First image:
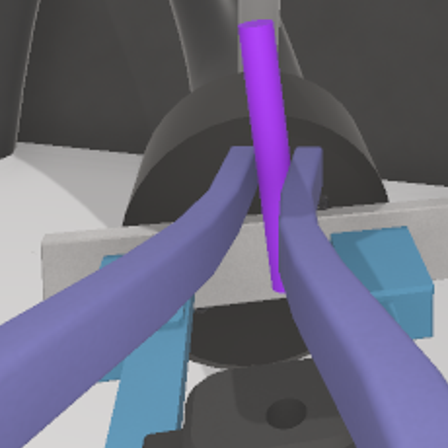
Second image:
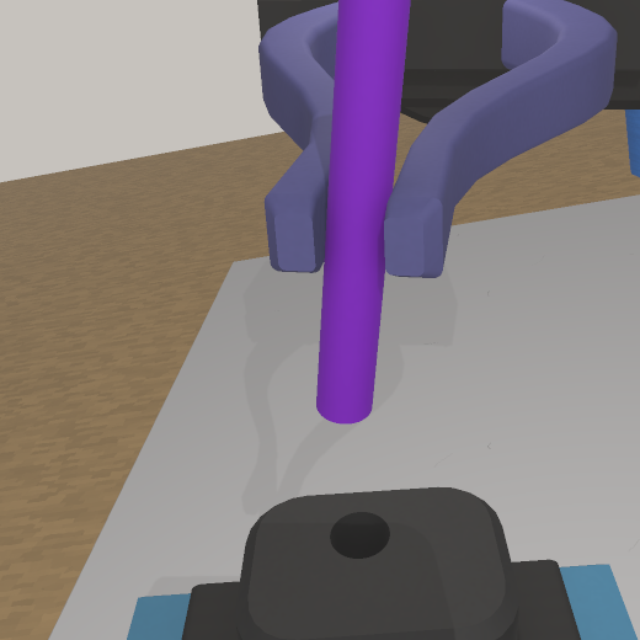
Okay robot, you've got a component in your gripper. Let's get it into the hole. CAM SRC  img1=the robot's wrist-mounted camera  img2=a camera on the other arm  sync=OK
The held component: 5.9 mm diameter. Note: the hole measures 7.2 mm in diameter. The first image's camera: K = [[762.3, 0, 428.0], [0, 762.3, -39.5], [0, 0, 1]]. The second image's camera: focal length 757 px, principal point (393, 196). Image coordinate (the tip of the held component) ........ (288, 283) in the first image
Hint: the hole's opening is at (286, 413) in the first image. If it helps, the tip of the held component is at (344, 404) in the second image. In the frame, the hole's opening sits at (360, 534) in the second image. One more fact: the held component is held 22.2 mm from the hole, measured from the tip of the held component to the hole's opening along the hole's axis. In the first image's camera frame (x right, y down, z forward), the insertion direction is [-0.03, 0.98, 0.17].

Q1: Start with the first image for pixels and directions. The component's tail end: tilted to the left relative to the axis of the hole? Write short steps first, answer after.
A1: Tip at (288, 283)
30 mm back along its center line: (268, 121)
If it were straight, that would be at (288, 123)
The difference has a component of 20.4 px to the left
At about 5.96 px/mm, that's 20.4 / 5.96 = 3.4 mm
Its tail end leans asin(3.4 / 30) = 7° that way, so its tip points to the right
So: yes
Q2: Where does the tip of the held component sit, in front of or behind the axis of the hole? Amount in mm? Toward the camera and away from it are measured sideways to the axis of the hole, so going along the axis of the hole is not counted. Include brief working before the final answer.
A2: The first image: tip at (288, 283), hole at (286, 413)
The second image: tip at (344, 404), hole at (360, 534)
Let g be the gap along the axis, d the offset away from the first image's camera, and s the offset to the right in the first image
s ≈ 0.5 mm
In the first image it looks 19.8 mm out along the axis: 0.76 g + 0.65 d = 19.8
In the second image it looks 12.4 mm out along the axis: 0.7 g - 0.71 d + 0.06 s = 12.4
Solving: g = 22.2 mm, d = 4.5 mm
So: 4.5 mm behind
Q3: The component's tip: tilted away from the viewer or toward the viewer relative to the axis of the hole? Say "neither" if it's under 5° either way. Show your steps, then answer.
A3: Tip at (288, 283)
30 mm back along its center line: (268, 121)
If it were straight, that would be at (288, 123)
The difference has a component of 3.5 px away from the viewer
At about 2.23 px/mm, that's 3.5 / 2.23 = 1.6 mm
Its tail end leans asin(1.6 / 30) = 3° that way, so its tip points toward the viewer
So: neither
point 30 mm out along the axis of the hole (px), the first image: (285, 257)
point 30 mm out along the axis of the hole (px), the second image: (347, 316)
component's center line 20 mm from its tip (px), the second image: (357, 234)
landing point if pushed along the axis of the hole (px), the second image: (354, 565)
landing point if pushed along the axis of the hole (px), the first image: (289, 394)
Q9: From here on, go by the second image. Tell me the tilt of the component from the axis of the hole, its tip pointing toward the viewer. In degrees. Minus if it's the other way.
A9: -4
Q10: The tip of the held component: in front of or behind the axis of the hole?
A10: in front
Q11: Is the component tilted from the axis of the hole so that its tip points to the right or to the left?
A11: left
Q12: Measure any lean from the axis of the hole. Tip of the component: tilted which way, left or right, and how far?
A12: 6° to the left
